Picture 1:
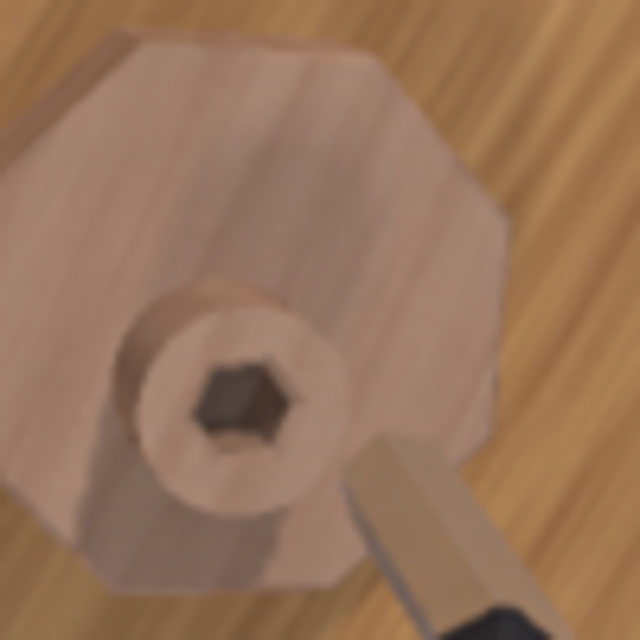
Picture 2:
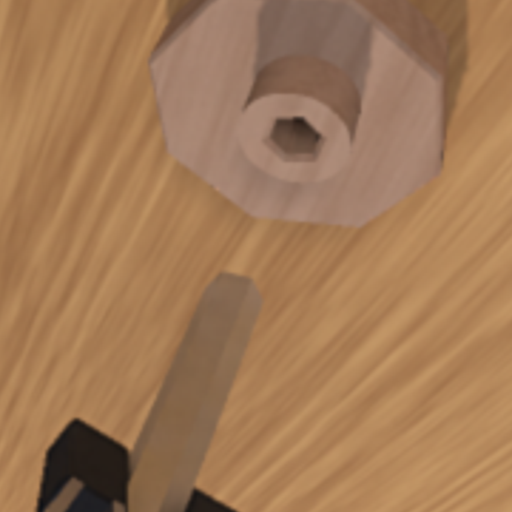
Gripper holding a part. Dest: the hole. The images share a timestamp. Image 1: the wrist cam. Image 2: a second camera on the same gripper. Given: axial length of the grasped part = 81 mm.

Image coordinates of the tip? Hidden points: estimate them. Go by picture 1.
[390, 476]

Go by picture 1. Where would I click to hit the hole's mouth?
[245, 412]

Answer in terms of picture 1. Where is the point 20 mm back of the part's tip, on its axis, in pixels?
[471, 601]

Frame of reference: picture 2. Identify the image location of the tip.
[235, 291]

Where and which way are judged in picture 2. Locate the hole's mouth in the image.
[293, 139]

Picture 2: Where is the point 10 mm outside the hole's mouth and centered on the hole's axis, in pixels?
[281, 177]

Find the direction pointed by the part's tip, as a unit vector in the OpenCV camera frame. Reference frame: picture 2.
[0.32, -0.51, 0.80]

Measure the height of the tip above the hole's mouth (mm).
32.9 mm

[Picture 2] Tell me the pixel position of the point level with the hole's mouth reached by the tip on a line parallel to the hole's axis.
[281, 156]

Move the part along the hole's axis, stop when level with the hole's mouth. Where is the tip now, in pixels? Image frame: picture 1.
[275, 369]

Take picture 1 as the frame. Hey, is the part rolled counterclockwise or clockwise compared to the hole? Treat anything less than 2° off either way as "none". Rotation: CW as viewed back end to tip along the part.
Clockwise

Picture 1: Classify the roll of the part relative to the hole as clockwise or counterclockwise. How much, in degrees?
Clockwise, 18°

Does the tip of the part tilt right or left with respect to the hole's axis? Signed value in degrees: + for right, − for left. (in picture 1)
+2

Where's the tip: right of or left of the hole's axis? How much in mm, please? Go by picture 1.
Right, 3.1 mm

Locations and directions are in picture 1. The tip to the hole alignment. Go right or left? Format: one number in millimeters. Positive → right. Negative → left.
-3.1

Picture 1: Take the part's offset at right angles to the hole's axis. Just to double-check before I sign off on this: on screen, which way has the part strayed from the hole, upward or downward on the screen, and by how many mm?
Upward, 4.0 mm

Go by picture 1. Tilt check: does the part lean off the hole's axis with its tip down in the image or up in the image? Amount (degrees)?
Up, 9°

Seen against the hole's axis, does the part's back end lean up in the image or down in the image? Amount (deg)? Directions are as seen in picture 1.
Down, 9°

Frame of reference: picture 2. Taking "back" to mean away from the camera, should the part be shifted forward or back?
forward

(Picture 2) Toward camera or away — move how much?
4.9 mm toward the camera.
